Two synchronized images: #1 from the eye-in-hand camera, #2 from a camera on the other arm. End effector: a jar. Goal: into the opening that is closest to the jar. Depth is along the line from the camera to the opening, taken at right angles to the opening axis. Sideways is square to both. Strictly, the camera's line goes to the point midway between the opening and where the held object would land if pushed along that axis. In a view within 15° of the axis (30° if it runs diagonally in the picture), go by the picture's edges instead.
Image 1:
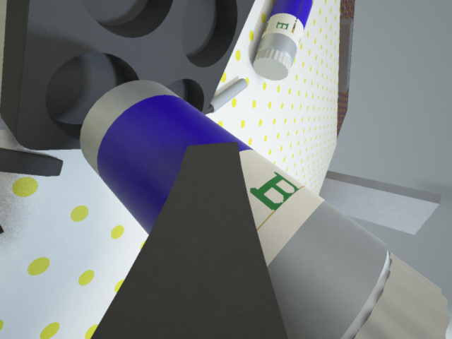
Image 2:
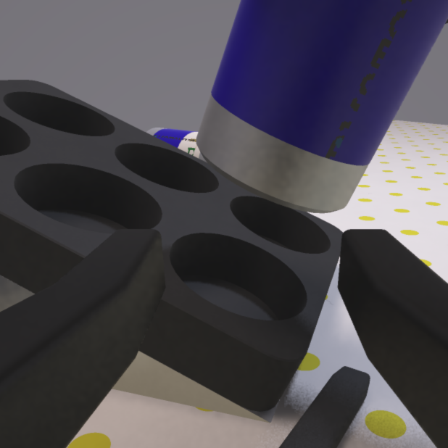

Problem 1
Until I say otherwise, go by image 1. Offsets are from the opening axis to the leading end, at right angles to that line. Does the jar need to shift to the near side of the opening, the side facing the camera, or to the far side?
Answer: far

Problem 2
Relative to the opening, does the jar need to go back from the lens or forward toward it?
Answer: Back from the lens, 4 mm.

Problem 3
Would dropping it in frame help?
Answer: Yes
